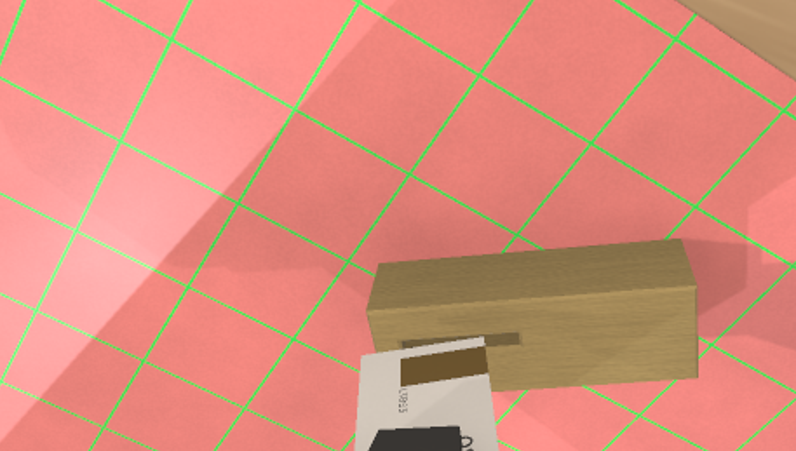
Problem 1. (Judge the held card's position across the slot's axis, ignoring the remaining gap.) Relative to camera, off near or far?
Near
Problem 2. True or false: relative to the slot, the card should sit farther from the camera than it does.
True
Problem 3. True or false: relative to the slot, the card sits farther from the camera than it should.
False
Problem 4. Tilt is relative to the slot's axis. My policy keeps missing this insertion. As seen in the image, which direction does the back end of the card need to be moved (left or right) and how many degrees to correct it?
Left, 8 degrees
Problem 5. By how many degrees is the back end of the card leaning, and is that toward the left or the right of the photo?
8°, toward the right.
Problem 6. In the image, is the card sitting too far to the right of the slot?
No
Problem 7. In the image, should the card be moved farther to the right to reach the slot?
Yes
